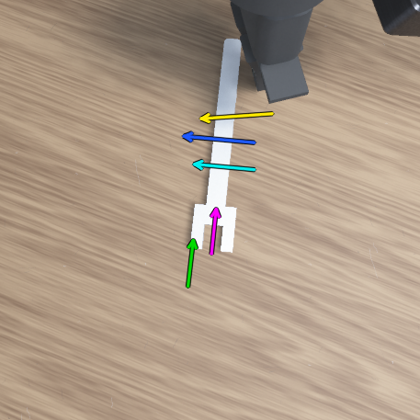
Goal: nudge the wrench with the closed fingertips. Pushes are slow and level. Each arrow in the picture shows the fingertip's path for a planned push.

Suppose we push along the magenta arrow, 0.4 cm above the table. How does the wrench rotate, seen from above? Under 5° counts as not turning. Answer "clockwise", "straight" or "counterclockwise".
straight

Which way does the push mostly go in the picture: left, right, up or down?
up

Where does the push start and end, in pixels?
From (211, 253) to (216, 209)
